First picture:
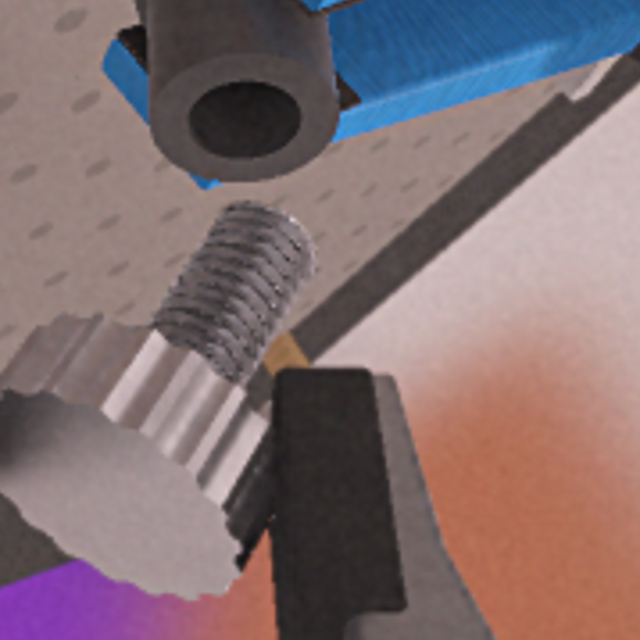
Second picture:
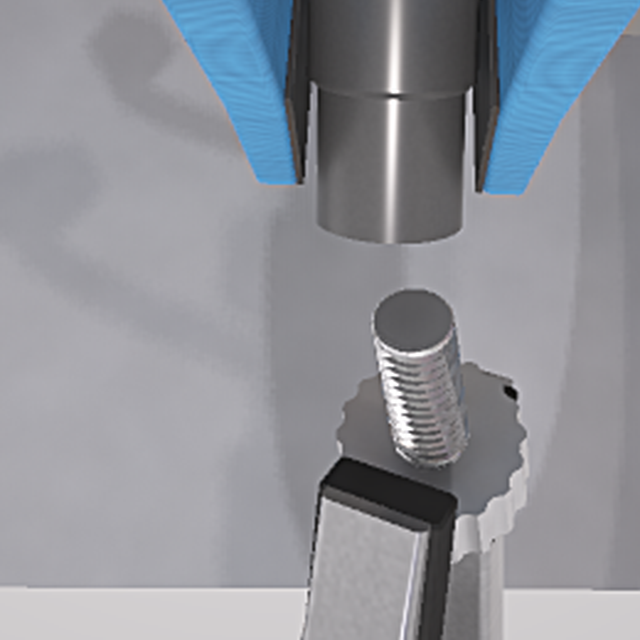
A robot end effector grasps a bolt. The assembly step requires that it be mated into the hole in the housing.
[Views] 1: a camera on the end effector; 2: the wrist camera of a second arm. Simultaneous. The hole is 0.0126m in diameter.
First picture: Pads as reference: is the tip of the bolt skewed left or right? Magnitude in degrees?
29° right

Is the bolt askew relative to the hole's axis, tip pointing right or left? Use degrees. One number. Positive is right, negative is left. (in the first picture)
29

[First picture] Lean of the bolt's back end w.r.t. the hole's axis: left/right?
left

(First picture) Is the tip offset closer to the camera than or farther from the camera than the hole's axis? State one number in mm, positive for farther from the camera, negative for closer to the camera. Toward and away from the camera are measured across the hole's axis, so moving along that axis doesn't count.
4.9

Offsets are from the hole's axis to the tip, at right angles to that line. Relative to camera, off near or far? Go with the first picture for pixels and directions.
Far

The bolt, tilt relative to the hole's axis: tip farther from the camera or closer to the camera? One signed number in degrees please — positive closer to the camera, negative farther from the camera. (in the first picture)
-6

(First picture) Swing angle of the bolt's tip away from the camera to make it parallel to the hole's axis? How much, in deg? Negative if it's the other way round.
-6
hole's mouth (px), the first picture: (244,121)
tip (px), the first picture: (269,240)
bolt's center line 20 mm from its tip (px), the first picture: (181,375)
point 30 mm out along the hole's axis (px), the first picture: (261,349)
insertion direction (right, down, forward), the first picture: [-0.01, -0.76, 0.65]
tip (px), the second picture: (412,319)
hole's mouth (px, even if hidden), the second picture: (388,219)
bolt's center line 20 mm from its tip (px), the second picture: (425,408)
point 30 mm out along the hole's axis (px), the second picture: (382,423)
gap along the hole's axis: 12.9 mm
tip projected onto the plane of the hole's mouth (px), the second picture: (414,229)
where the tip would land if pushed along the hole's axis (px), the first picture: (261,149)

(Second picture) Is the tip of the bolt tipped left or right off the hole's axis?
left

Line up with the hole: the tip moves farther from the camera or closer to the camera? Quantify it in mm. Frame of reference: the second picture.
3.6 mm farther
